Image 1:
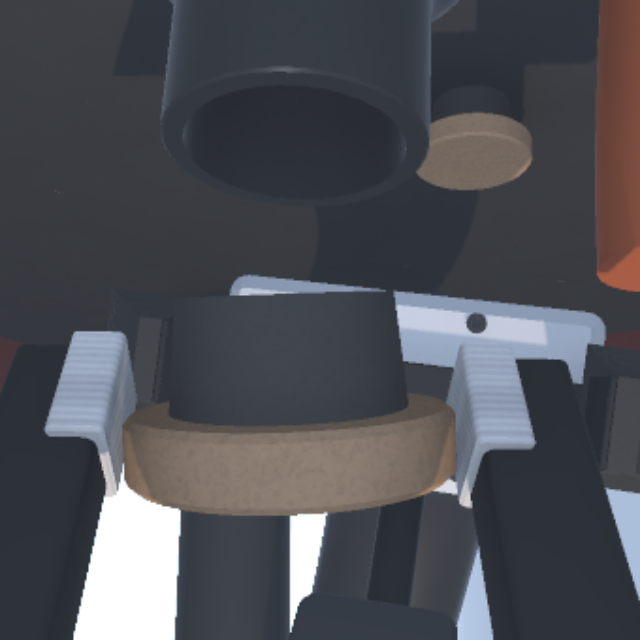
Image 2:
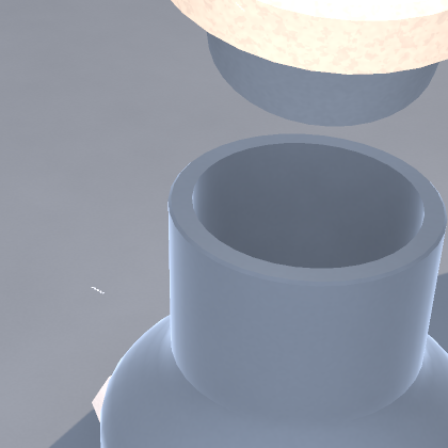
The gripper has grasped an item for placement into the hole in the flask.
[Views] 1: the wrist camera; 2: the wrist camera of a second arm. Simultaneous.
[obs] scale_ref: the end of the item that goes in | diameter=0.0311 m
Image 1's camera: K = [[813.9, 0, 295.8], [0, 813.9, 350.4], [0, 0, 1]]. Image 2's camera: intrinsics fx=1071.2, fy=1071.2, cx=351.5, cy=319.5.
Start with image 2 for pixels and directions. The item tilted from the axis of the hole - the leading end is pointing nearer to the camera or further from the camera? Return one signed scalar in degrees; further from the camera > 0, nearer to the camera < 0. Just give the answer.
+20
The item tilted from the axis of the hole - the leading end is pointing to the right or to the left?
left
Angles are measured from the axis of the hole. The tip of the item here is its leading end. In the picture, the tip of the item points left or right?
left
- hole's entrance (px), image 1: [294, 149]
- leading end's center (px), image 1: [284, 294]
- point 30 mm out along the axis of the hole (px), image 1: [281, 353]
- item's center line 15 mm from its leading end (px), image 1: [288, 407]
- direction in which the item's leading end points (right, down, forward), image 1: [-0.04, -1.00, -0.06]
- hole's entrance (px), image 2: [309, 200]
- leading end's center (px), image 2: [324, 39]
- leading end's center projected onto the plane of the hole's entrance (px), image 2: [312, 193]
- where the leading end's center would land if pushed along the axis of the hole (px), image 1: [294, 142]
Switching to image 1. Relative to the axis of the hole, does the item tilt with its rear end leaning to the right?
yes
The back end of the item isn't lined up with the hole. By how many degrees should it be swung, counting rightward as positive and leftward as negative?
-6°
